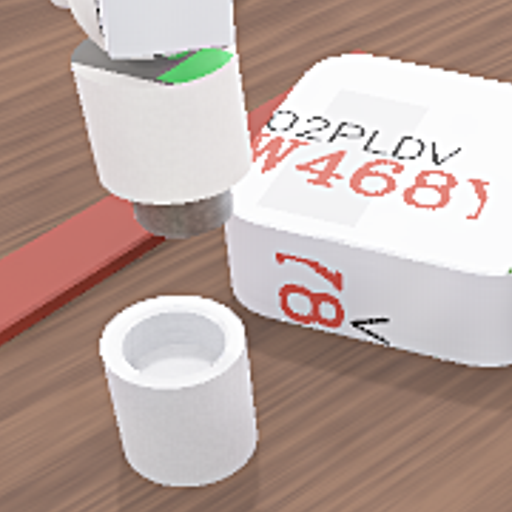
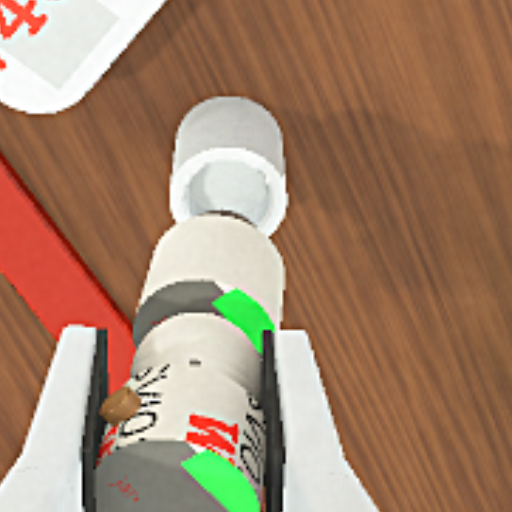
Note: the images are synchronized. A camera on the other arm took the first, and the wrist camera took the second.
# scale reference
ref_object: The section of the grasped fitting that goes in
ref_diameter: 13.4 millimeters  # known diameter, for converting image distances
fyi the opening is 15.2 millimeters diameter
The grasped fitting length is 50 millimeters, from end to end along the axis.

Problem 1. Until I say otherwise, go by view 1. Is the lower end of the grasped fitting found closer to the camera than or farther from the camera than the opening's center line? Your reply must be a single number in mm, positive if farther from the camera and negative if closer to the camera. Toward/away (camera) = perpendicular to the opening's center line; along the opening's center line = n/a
1.2
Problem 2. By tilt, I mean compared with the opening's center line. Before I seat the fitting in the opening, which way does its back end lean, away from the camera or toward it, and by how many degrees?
Away from the camera, by 5 degrees.
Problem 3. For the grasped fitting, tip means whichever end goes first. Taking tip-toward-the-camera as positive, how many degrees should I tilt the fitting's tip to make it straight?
-5 degrees
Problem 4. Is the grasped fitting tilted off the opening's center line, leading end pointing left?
no
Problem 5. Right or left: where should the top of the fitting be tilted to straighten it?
right
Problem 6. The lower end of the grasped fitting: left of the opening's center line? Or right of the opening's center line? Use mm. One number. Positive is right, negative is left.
4.6
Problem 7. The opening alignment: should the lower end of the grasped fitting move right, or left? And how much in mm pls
left, 4.6 mm
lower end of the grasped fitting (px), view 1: (185, 213)
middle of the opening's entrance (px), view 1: (173, 340)
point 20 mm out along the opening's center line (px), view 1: (153, 227)
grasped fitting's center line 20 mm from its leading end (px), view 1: (157, 71)
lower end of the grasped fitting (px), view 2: (223, 244)
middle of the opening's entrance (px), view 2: (227, 199)
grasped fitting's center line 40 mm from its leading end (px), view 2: (186, 438)
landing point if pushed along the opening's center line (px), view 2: (225, 176)
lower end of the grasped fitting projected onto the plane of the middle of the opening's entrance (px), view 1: (203, 331)
